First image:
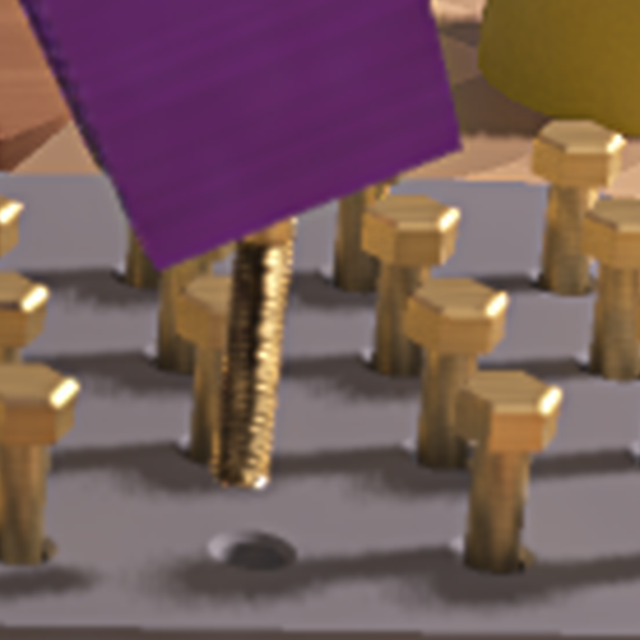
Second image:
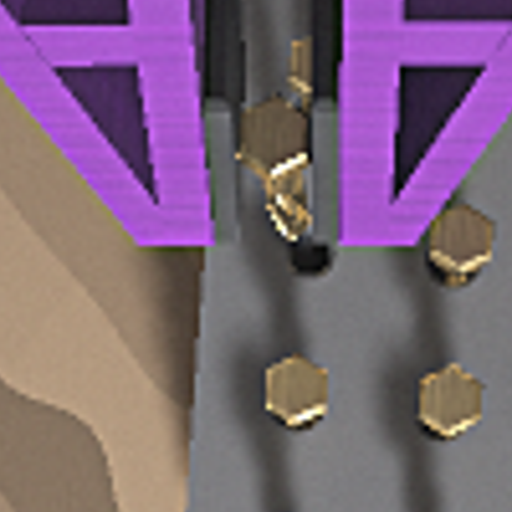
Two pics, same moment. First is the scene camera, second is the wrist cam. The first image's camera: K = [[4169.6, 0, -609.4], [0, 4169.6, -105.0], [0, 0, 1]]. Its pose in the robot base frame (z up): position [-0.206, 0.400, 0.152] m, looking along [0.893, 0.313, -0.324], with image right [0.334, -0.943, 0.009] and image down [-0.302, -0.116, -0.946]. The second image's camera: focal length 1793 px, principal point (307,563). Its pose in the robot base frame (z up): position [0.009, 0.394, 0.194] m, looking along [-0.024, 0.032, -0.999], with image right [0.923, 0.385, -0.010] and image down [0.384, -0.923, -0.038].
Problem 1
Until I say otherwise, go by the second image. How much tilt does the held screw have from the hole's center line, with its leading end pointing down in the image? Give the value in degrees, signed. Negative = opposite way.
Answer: -0.9

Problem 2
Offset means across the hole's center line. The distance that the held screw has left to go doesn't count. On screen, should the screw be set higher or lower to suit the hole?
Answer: lower

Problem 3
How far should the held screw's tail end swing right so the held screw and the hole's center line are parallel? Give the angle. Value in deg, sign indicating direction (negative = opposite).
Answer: 1.4

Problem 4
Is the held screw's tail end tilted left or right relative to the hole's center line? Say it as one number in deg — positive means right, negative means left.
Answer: -1.4
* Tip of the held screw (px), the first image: (238,475)
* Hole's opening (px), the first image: (252,550)
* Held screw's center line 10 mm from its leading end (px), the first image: (257,303)
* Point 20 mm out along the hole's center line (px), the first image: (282,202)
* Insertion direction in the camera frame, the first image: [-0.01, 0.95, 0.32]
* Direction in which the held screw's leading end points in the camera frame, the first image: [-0.03, 0.94, 0.35]
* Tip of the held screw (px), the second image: (291,219)
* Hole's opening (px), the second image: (309,252)
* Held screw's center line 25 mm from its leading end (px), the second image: (275,138)
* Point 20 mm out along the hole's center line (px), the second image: (307,192)
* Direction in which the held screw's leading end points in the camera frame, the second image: [0.03, 0.02, 1.00]
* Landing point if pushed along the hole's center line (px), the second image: (292,234)
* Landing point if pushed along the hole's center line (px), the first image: (231,563)
